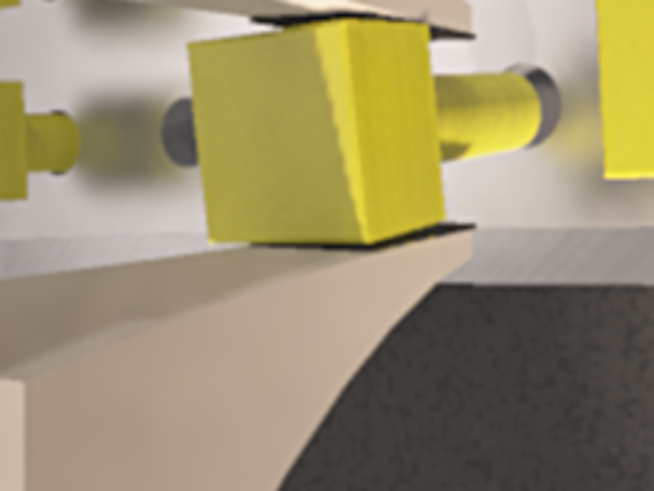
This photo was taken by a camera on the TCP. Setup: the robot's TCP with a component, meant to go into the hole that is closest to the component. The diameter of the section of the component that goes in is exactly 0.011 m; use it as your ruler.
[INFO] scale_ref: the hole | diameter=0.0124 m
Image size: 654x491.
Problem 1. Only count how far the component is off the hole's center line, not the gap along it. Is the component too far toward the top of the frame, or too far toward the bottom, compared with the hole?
Too far toward the bottom
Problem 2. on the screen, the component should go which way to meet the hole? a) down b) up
b
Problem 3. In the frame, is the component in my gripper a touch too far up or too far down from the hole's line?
down
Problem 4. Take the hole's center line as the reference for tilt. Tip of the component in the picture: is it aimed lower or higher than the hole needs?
higher
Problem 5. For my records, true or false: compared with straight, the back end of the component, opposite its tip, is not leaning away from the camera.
False
